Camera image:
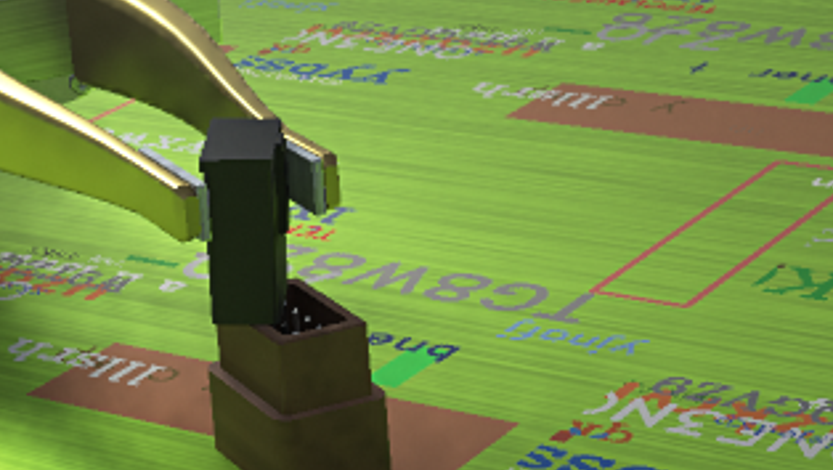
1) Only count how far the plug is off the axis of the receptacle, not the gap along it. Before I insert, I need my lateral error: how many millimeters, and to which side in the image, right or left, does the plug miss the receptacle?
6.0 mm, left

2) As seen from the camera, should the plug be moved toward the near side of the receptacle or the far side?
near

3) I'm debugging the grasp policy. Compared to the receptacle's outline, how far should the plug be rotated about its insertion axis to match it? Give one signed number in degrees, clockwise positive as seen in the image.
-30°

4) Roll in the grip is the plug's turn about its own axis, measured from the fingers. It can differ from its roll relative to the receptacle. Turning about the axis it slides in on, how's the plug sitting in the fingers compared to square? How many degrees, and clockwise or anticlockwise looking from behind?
30 degrees clockwise

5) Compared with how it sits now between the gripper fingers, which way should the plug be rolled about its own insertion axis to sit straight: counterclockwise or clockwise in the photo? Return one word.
counterclockwise

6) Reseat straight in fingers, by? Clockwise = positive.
-30°

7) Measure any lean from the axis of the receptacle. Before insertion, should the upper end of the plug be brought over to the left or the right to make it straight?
left

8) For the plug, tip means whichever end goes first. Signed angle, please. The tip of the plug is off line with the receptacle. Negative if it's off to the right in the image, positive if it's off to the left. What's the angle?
2°

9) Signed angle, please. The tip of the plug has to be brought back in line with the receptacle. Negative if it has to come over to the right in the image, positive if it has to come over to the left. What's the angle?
-2°
